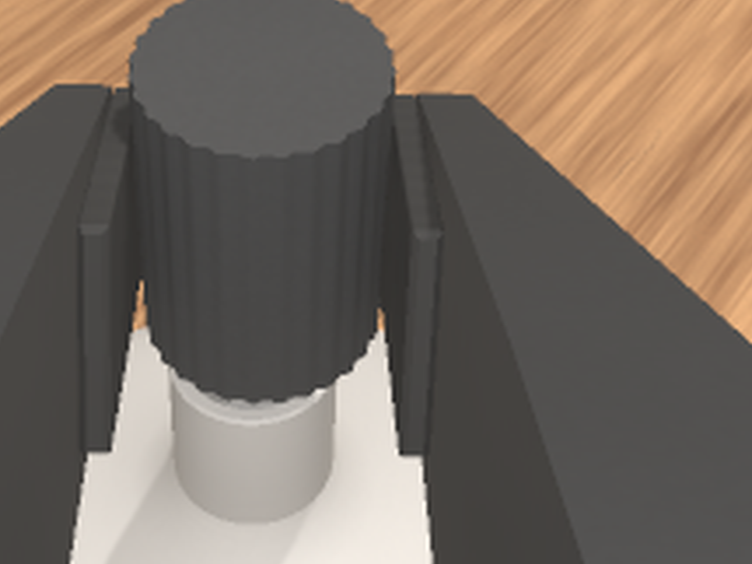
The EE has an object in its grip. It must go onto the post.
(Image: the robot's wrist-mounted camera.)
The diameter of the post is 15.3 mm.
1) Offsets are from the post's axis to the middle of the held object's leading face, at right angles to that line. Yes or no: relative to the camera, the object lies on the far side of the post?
No
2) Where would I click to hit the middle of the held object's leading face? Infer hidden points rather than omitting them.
(263, 308)
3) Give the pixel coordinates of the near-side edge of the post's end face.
(253, 422)
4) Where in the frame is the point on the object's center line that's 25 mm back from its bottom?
(262, 87)
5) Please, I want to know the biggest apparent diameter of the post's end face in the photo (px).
169 px
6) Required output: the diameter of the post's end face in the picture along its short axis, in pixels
133 px
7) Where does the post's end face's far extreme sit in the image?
(253, 289)
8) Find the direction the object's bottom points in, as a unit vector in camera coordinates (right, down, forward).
[-0.05, 0.76, 0.65]
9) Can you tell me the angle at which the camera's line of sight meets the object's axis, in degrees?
40 degrees
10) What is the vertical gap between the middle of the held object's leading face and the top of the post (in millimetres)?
11 mm
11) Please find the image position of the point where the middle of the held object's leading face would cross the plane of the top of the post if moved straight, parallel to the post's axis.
(263, 391)
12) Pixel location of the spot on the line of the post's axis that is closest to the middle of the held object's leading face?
(252, 270)
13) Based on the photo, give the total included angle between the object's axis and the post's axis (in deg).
0 degrees
